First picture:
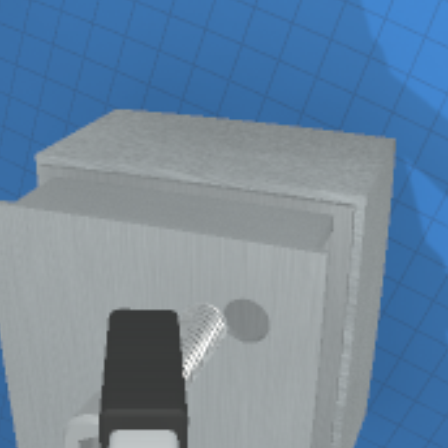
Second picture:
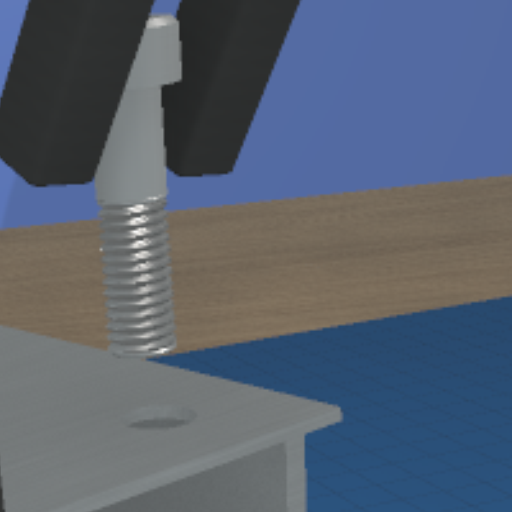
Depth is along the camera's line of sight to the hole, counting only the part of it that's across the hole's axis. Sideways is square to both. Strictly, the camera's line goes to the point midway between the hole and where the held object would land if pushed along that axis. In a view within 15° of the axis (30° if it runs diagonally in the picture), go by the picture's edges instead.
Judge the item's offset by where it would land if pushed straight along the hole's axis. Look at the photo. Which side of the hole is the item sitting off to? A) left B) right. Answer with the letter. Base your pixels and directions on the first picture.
A
